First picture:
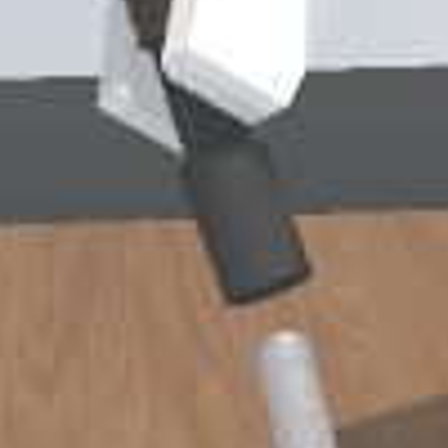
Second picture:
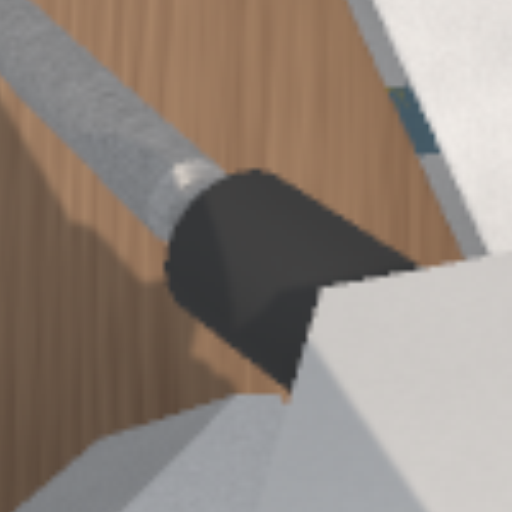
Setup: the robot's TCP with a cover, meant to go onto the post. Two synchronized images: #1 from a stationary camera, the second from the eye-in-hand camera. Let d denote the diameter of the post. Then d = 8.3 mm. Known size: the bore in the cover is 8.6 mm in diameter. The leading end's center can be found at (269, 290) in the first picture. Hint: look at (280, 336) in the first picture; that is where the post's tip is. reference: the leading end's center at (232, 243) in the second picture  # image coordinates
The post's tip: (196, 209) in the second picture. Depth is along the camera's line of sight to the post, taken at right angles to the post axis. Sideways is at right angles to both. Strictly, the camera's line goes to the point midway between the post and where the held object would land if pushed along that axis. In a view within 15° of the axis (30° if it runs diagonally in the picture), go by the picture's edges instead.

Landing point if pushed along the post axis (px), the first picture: (280, 336)
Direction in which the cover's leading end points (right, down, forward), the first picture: [0.34, 0.94, 0.01]
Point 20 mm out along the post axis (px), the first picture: (248, 205)
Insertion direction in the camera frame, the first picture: [0.23, 0.97, -0.02]
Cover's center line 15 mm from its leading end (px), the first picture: (235, 195)
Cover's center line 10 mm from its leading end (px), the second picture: (304, 294)
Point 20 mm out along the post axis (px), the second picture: (313, 314)
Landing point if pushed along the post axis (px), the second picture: (195, 209)
